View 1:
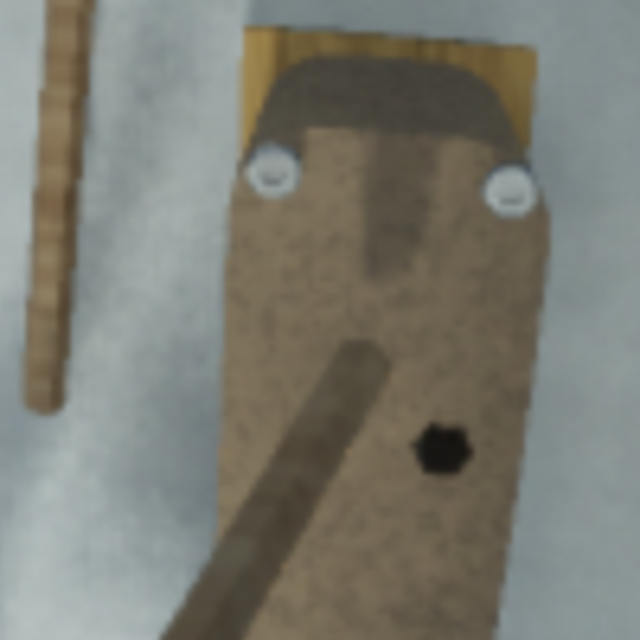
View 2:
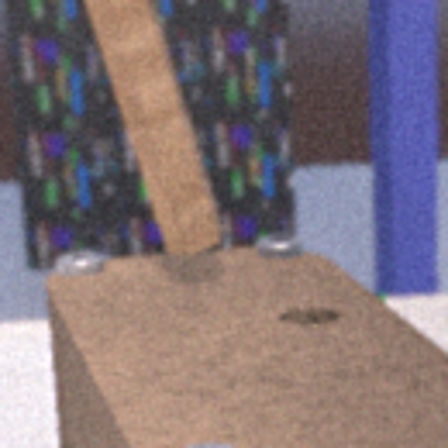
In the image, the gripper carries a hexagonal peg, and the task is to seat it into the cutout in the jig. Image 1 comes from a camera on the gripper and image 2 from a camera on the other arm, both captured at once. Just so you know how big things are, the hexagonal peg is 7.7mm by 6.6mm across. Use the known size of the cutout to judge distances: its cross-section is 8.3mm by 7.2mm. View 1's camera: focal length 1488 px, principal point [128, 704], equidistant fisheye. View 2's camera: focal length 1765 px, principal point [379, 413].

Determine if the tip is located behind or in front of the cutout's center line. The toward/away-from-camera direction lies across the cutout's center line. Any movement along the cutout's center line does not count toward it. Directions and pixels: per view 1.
in front
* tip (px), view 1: [364, 363]
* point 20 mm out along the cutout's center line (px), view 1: [448, 522]
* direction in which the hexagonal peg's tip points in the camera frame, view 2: [0.22, 0.81, 0.54]
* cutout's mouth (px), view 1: [442, 450]
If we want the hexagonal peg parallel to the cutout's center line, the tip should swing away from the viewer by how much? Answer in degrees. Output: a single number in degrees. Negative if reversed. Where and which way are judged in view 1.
+9
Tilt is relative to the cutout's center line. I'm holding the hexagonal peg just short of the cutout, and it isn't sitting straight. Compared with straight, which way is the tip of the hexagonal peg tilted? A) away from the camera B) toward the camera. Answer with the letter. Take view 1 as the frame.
B
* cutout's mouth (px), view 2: [310, 316]
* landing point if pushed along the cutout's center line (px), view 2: [198, 298]
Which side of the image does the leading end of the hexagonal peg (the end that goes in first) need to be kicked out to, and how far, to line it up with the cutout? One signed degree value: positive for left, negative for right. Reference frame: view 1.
17°
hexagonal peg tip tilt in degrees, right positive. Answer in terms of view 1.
17
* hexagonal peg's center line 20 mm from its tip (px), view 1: [310, 454]
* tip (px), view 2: [195, 241]
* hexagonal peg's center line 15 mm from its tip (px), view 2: [161, 132]
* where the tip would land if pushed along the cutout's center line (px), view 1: [364, 342]
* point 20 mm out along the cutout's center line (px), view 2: [305, 151]
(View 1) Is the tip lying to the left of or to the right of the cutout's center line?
left
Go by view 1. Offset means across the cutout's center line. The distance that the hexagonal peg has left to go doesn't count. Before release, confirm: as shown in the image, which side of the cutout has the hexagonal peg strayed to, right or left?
Left
